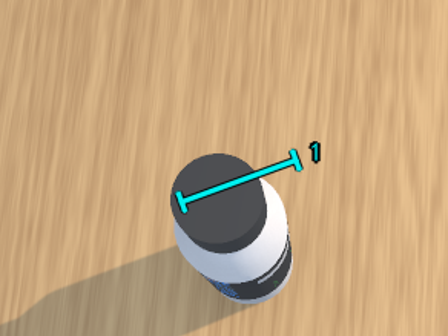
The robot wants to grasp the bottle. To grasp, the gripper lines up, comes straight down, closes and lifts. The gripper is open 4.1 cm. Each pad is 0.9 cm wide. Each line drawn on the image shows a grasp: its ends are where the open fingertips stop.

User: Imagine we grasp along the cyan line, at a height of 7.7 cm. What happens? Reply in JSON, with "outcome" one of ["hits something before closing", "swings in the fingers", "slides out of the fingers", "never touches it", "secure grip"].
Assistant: {"outcome": "hits something before closing"}
